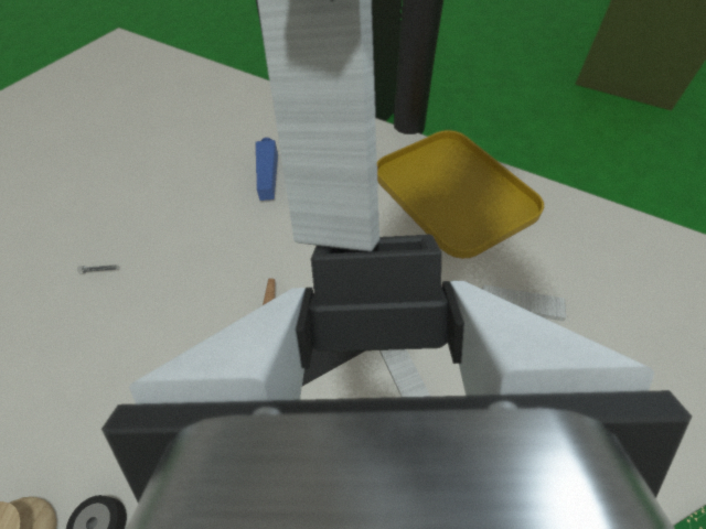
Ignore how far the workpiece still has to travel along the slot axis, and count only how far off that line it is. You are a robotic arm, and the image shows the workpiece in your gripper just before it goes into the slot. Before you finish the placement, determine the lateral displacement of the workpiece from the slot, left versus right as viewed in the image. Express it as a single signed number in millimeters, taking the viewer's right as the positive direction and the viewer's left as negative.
-9 mm
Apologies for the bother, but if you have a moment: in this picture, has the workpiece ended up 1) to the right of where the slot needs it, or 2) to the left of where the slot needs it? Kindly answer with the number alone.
2
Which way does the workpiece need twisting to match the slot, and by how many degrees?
Counterclockwise, 20°
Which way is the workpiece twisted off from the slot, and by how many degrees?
Clockwise, 20°
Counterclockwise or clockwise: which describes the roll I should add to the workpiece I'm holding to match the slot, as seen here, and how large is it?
Counterclockwise, 20°.
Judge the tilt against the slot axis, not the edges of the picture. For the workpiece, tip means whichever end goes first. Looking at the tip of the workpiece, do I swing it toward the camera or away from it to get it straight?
Toward
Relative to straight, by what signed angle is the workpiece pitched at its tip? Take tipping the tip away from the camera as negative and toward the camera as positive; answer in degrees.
-10°
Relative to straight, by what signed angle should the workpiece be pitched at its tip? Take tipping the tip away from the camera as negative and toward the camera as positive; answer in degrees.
+10°
